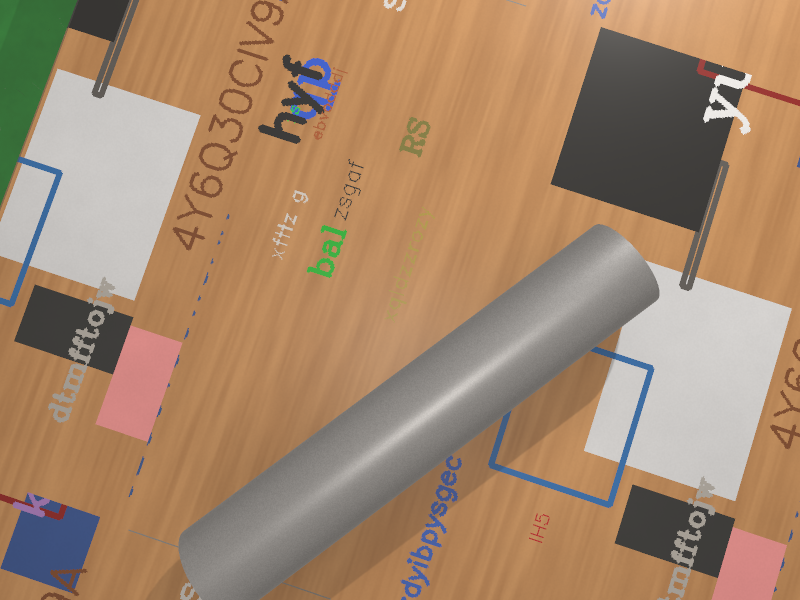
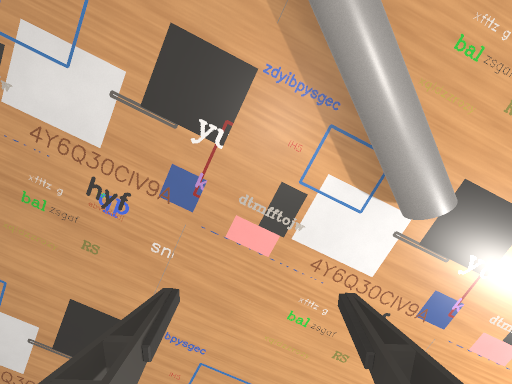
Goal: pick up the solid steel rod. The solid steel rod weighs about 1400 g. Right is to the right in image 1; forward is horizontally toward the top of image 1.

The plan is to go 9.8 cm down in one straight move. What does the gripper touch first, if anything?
Nothing
